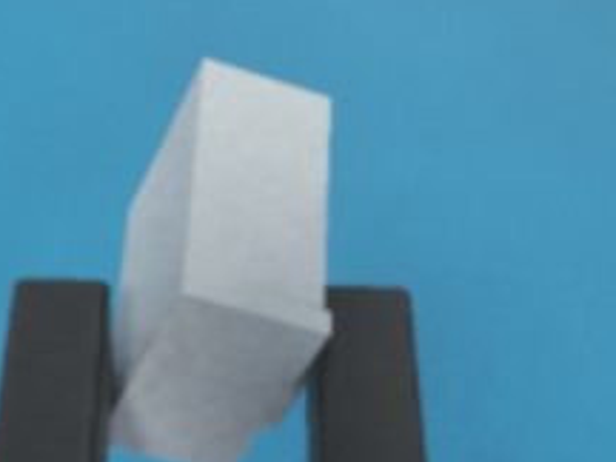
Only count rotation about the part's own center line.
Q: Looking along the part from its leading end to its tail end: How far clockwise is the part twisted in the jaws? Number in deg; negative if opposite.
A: -19
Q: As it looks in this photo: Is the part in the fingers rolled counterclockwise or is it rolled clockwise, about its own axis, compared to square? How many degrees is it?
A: Clockwise, 19°
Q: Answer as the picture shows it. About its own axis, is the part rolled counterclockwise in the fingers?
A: No
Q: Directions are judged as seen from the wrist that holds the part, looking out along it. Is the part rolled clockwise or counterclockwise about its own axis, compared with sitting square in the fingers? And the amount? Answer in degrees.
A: Clockwise, 19°
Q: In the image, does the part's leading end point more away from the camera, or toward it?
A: Away
